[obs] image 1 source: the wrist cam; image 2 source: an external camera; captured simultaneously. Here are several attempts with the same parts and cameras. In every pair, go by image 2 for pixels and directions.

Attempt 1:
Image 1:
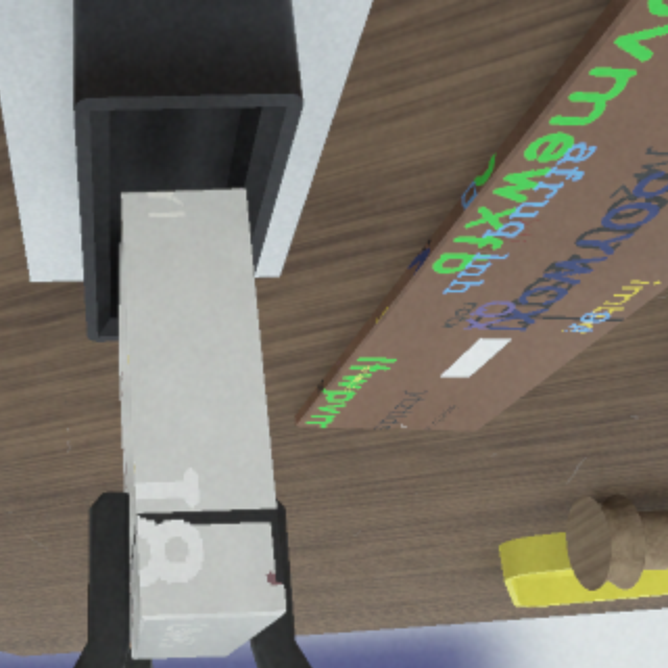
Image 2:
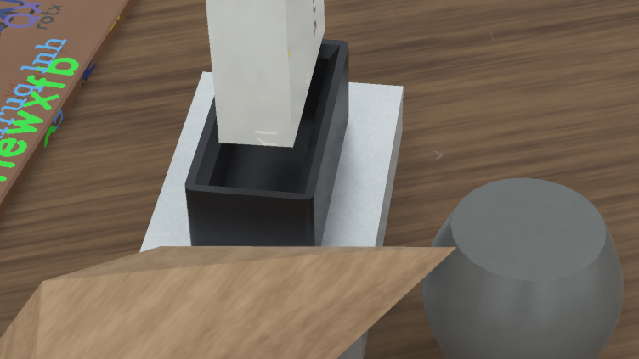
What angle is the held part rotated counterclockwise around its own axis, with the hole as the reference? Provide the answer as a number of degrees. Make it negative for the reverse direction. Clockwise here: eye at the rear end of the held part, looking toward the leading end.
0

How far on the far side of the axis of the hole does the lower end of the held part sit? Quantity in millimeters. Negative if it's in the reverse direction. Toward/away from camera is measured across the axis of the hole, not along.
3.8

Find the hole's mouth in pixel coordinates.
(271, 110)

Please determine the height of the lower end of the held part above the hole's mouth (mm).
3.3 mm

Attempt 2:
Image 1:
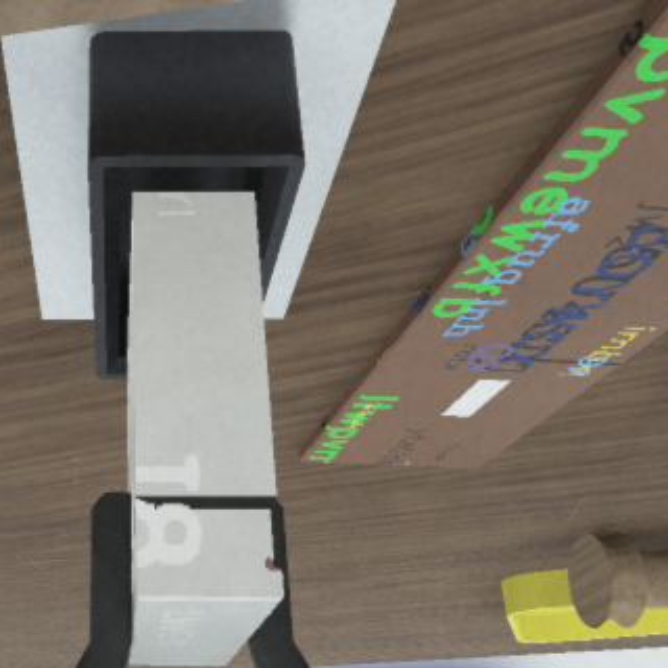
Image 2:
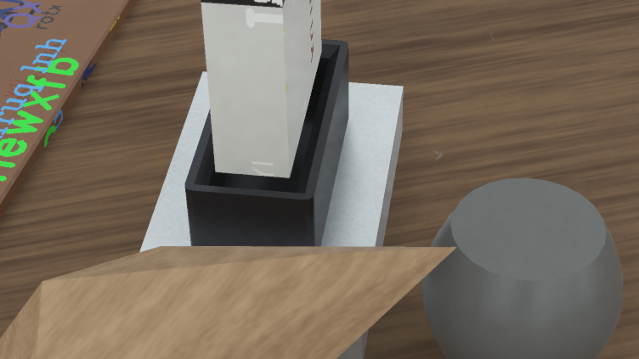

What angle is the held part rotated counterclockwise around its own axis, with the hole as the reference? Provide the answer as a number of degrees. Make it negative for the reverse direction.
0

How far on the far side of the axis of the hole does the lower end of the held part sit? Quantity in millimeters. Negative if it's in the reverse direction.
0.0

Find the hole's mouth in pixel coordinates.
(271, 110)

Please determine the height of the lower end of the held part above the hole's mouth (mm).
0.2 mm

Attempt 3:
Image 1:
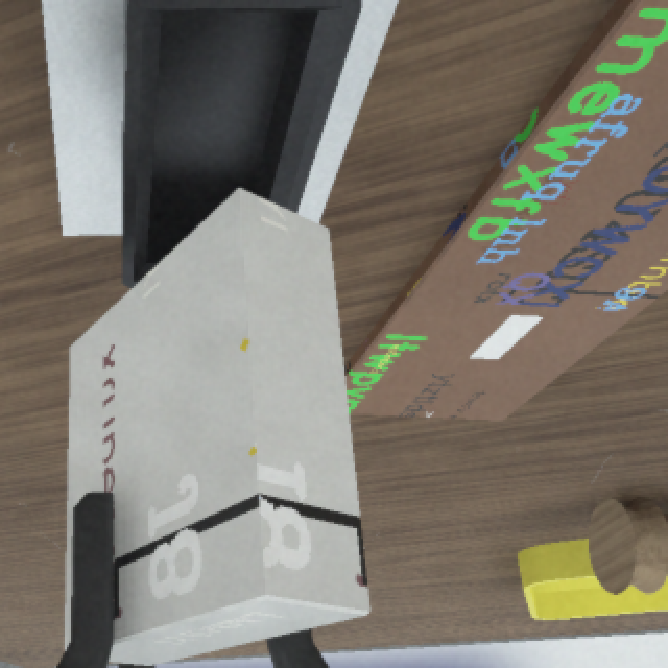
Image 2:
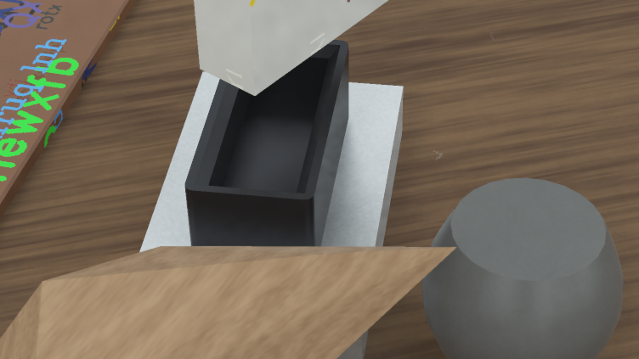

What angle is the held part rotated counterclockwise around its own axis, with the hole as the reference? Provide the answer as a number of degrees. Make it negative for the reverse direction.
-31

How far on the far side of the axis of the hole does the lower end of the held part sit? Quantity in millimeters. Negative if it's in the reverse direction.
9.7

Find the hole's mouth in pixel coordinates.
(271, 110)

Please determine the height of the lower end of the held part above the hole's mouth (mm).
10.3 mm

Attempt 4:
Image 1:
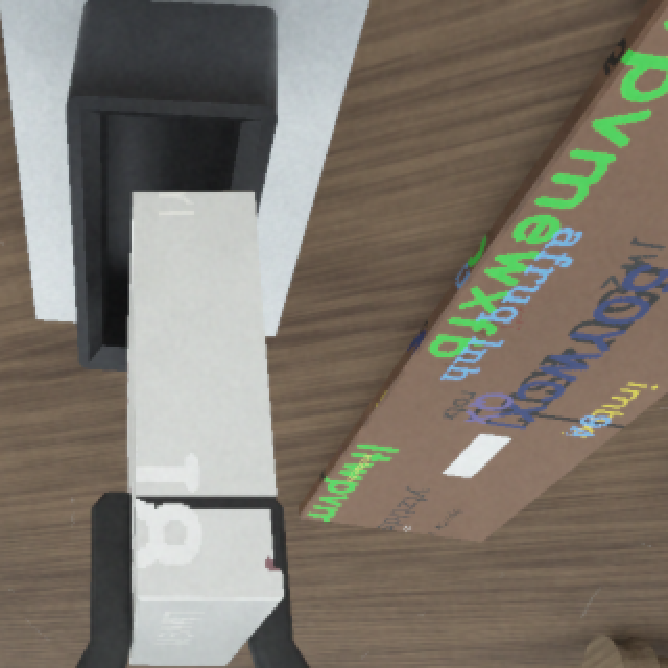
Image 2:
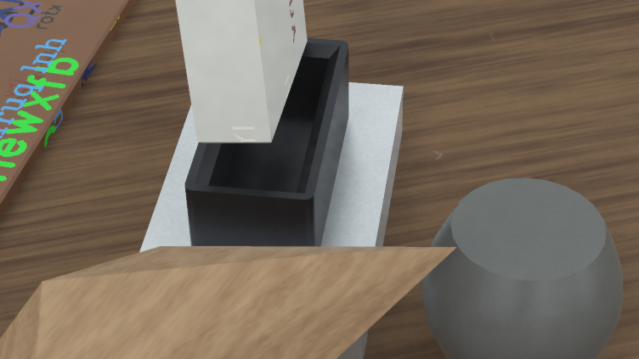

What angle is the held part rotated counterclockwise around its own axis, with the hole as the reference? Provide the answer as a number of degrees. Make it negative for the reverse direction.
0

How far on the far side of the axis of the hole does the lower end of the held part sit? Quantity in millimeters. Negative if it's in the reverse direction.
1.7

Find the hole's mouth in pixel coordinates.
(271, 110)

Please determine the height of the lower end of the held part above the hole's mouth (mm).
3.7 mm

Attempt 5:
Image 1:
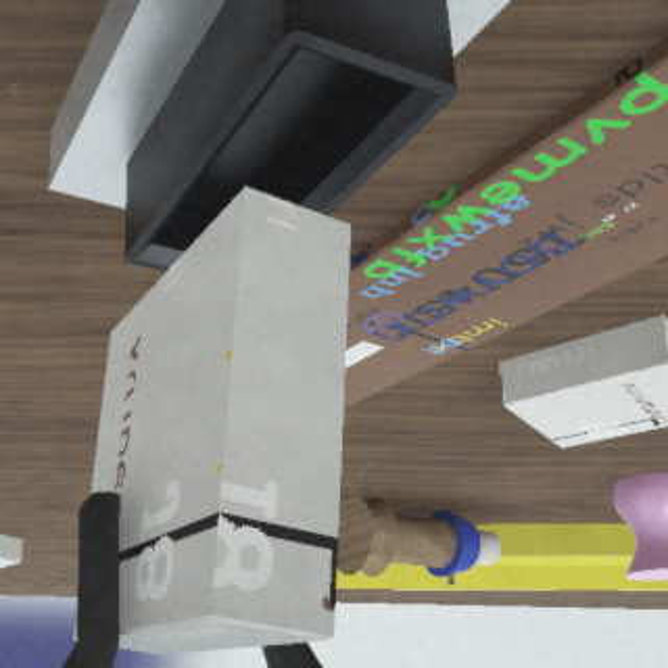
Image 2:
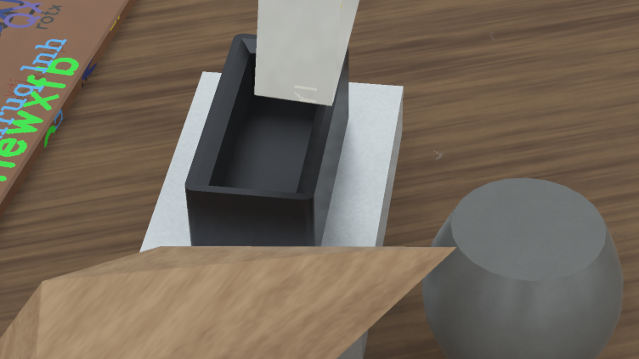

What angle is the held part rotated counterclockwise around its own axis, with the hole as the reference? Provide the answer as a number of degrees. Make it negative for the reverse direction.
0

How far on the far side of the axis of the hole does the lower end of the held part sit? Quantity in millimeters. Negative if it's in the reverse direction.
-0.9

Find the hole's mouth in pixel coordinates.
(271, 110)

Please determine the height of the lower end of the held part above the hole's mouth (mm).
16.3 mm
